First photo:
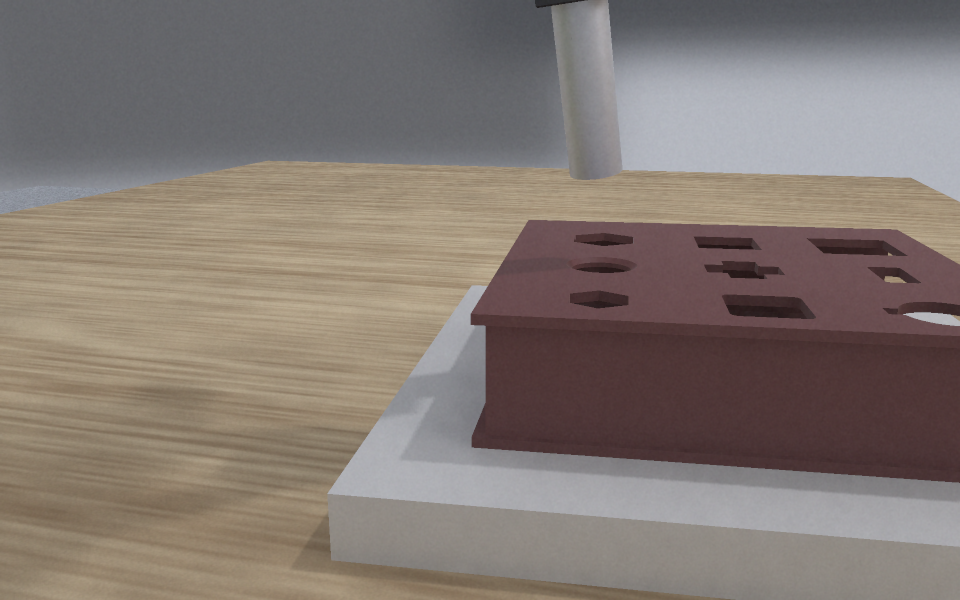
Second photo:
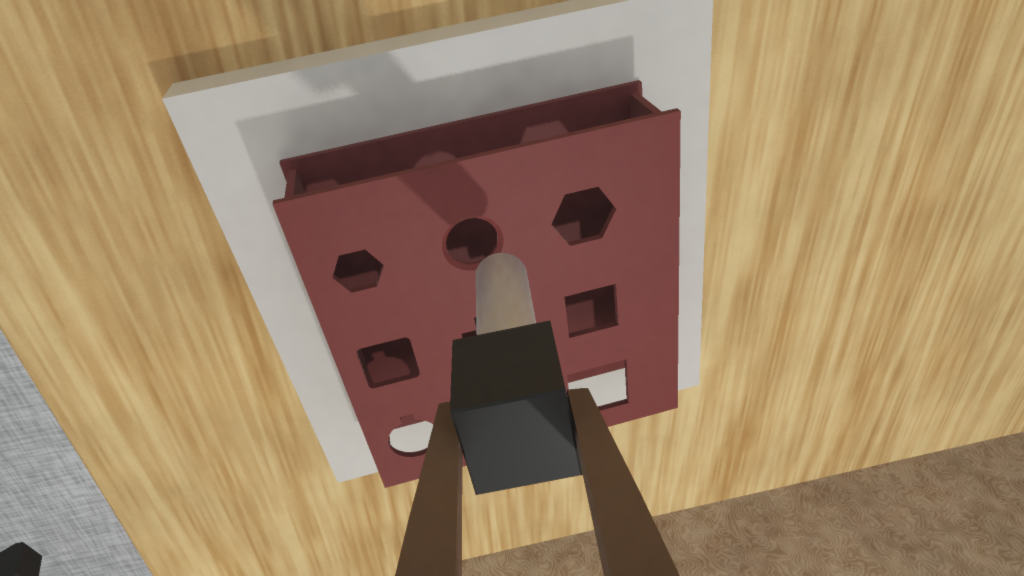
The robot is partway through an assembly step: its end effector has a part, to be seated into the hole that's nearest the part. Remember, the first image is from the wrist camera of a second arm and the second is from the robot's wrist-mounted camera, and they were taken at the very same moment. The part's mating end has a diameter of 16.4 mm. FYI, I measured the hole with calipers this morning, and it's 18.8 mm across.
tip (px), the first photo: (596, 172)
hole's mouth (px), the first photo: (601, 264)
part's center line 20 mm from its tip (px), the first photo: (589, 108)
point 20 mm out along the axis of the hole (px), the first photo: (604, 201)
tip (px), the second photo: (501, 276)
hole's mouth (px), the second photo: (472, 243)
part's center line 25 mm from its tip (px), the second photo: (505, 315)
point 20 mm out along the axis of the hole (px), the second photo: (483, 273)
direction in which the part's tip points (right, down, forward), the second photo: [-0.05, -0.46, 0.88]
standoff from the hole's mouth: 29 mm
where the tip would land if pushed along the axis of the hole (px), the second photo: (484, 233)
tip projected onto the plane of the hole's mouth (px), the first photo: (592, 261)
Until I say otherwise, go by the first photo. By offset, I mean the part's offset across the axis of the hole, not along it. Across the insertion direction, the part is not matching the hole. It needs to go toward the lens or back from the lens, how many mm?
Toward the lens, 5 mm.
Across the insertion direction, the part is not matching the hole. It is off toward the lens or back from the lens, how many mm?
Back from the lens, 5 mm.
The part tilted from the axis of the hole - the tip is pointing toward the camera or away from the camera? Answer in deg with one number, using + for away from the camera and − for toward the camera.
+8
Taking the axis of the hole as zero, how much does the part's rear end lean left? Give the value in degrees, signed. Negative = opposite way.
+7
